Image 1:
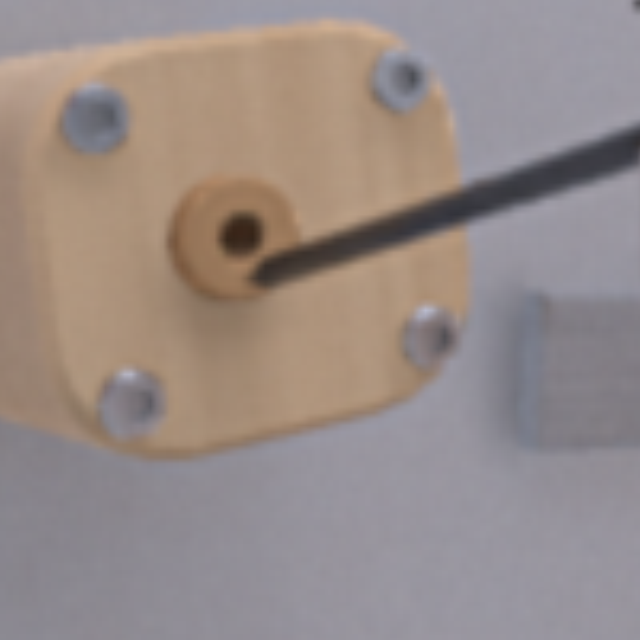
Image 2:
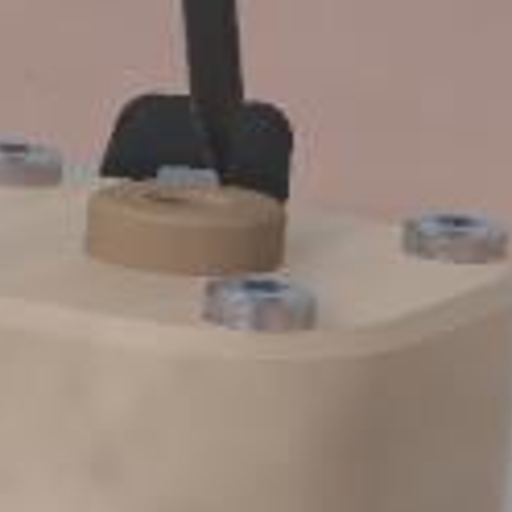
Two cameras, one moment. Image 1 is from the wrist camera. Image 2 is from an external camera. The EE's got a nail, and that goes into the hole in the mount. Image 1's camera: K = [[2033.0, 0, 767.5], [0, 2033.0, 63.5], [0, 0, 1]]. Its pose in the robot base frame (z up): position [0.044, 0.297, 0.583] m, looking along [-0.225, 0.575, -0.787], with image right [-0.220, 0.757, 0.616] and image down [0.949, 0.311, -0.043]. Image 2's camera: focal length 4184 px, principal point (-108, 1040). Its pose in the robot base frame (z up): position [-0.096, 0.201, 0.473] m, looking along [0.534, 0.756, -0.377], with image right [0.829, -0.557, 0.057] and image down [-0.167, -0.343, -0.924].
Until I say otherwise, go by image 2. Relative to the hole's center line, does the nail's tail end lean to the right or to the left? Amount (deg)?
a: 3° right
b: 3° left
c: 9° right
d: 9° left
d
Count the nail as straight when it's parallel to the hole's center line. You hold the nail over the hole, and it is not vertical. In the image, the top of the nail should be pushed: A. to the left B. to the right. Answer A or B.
B
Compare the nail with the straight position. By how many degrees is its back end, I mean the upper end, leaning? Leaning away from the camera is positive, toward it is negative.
-7°
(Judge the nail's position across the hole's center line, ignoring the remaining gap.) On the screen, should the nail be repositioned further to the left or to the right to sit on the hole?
It should be repositioned further to the left.
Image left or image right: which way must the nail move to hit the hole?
Image left
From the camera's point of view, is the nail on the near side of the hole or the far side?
The far side.
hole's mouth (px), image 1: (243, 238)
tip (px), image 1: (246, 281)
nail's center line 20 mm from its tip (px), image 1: (381, 234)
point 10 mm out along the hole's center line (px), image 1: (300, 241)
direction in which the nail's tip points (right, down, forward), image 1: [-0.65, 0.24, 0.72]
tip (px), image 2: (224, 186)
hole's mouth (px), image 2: (188, 198)
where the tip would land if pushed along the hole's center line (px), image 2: (223, 190)
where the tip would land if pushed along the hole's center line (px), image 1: (245, 281)
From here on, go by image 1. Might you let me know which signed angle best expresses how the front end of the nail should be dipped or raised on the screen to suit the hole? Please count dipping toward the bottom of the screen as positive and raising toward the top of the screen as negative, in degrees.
-12°
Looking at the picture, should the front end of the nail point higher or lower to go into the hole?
higher
